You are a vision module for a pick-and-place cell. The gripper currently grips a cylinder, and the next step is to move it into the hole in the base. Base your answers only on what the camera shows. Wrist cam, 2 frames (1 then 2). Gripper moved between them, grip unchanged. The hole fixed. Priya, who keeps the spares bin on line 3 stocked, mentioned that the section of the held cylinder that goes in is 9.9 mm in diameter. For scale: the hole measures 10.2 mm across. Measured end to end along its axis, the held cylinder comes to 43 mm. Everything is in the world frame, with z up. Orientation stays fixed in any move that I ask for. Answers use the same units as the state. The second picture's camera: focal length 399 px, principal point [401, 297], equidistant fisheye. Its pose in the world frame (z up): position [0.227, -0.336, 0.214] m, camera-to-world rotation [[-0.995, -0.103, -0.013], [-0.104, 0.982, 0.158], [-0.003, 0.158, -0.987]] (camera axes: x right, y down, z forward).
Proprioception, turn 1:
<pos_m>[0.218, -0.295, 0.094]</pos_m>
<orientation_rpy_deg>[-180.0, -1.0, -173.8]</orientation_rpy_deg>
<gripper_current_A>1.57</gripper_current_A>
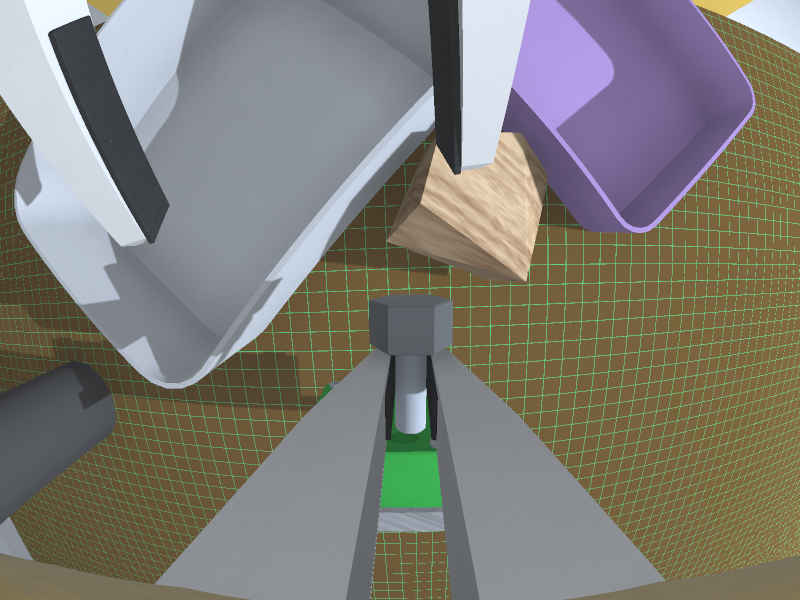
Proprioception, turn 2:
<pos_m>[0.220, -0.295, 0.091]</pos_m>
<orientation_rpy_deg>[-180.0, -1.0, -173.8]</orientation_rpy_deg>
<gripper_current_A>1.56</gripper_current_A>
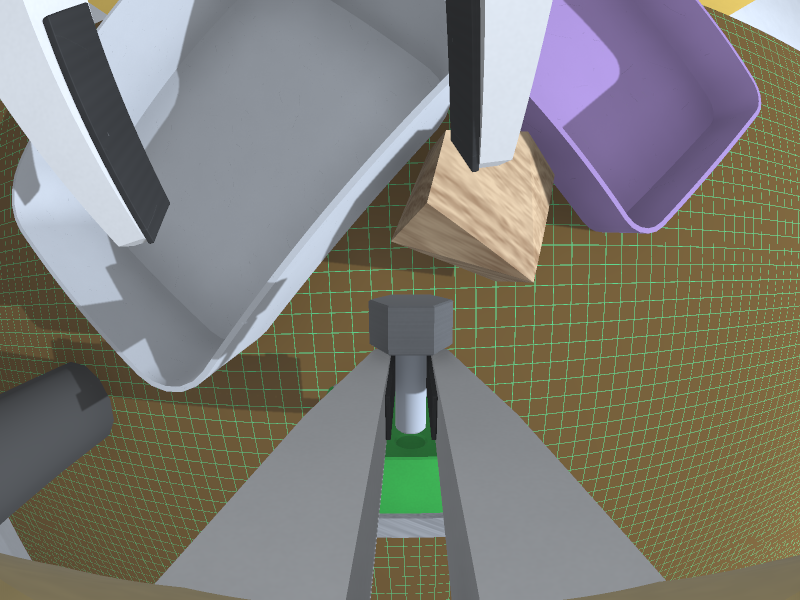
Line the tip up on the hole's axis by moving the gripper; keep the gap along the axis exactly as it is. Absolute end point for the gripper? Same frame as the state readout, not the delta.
[0.220, -0.295, 0.086]
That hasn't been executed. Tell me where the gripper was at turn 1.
[0.218, -0.295, 0.094]
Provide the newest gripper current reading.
1.56 A
